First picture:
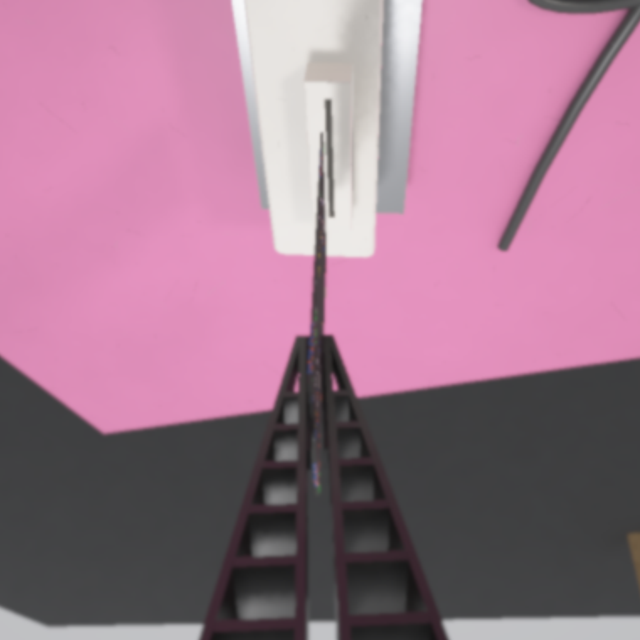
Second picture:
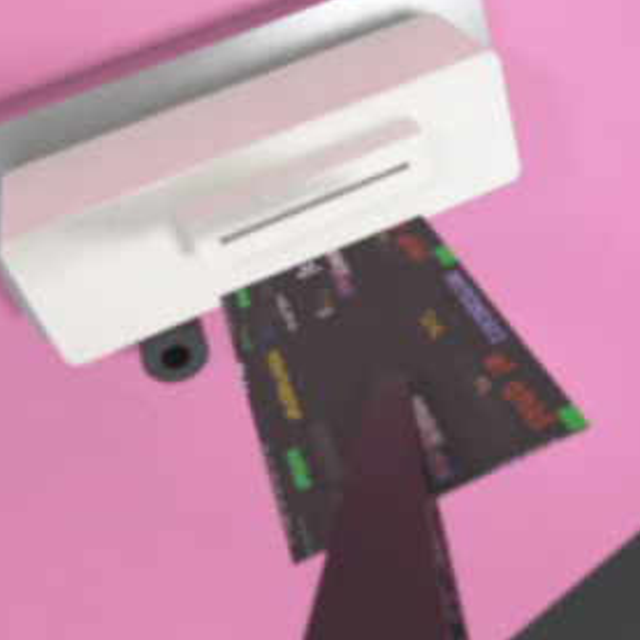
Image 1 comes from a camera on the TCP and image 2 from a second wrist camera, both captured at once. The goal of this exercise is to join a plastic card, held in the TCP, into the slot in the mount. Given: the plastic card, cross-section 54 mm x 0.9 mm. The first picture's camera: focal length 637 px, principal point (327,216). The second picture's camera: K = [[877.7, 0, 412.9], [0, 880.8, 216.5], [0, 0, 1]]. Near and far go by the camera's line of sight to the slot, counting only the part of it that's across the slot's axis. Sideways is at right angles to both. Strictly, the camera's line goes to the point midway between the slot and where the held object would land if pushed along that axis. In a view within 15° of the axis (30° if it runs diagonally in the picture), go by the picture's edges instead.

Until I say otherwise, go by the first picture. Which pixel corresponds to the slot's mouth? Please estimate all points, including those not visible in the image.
(330,163)
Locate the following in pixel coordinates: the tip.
(324,198)
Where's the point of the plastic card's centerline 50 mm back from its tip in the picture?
(318,321)
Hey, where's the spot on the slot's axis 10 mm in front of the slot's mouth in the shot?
(327,181)
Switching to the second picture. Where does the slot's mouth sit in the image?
(316,202)
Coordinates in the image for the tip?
(322,254)
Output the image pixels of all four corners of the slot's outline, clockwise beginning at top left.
(218,238), (408,160), (410,168), (221,246)
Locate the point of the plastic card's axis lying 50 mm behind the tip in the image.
(382,369)
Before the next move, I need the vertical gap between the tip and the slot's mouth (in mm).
24.3 mm
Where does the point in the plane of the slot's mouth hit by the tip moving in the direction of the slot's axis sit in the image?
(297,210)
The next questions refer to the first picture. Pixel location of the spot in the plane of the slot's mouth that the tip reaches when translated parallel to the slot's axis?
(329,151)
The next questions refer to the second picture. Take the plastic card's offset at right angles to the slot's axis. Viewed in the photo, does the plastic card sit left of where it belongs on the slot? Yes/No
Yes
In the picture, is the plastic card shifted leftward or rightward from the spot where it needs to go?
It's shifted leftward.
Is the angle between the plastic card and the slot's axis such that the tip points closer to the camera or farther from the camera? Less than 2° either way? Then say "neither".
Farther
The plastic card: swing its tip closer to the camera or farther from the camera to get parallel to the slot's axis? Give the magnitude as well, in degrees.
Closer, 3°
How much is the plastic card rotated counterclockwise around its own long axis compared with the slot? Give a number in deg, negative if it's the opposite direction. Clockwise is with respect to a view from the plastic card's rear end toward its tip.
0
